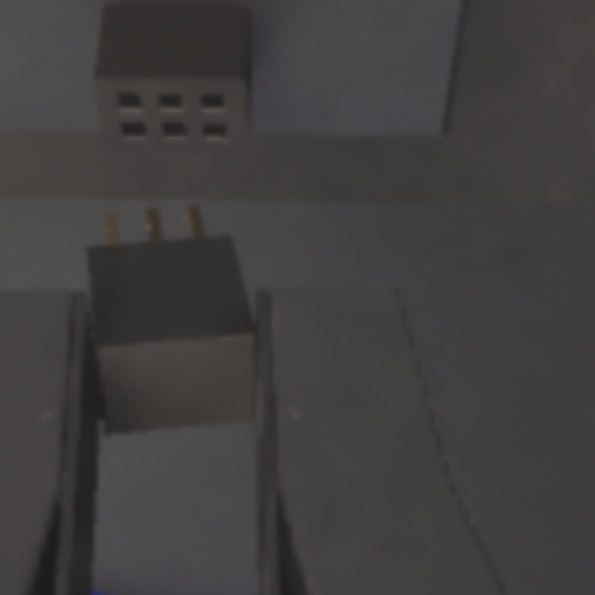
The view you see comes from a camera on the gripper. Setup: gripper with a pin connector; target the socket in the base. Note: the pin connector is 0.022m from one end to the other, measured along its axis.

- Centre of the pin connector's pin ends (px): (153,231)
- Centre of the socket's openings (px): (173,117)
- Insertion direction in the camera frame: [0.03, -0.85, 0.53]
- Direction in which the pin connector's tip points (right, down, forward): [-0.15, -0.60, 0.78]
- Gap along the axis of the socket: 7.9 mm
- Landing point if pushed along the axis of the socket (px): (159,161)

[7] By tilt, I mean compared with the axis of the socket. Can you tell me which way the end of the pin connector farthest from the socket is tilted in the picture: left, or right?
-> Right

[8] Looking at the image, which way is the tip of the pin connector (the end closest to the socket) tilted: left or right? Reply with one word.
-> left

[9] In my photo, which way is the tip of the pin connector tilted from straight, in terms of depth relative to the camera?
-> Away from the camera

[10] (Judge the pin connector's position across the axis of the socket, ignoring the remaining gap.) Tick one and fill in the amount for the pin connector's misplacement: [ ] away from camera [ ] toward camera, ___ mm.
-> Away from camera, 5.8 mm

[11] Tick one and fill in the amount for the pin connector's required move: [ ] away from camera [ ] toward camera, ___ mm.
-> Toward camera, 5.8 mm

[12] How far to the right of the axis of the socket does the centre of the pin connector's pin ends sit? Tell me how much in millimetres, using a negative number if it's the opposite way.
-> -0.8

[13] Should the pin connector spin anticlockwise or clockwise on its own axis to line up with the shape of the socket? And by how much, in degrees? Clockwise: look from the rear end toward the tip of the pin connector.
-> Anticlockwise, 2 degrees

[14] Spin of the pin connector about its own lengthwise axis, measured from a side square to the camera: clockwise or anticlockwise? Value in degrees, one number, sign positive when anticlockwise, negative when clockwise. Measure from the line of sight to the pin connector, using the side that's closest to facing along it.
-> -5
